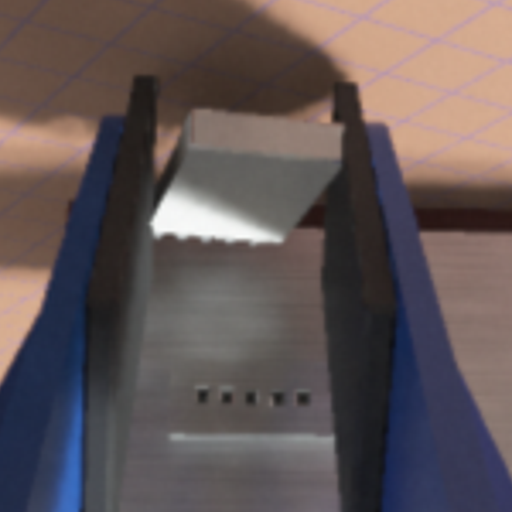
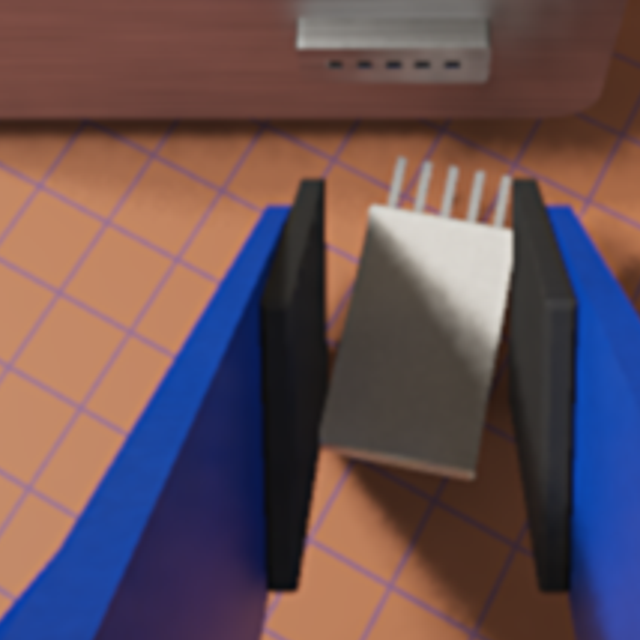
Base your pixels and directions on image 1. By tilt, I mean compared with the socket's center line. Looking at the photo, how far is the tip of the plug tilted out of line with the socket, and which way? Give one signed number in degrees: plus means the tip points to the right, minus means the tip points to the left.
-11°

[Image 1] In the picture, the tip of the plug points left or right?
left

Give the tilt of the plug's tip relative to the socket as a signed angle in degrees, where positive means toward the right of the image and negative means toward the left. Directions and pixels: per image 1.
-11°

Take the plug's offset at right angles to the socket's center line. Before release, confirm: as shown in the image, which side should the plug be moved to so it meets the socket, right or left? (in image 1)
Right

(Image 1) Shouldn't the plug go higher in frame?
No

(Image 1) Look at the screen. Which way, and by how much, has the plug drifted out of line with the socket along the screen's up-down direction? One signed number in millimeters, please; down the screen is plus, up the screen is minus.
-13.9 mm

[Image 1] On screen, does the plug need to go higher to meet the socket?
No
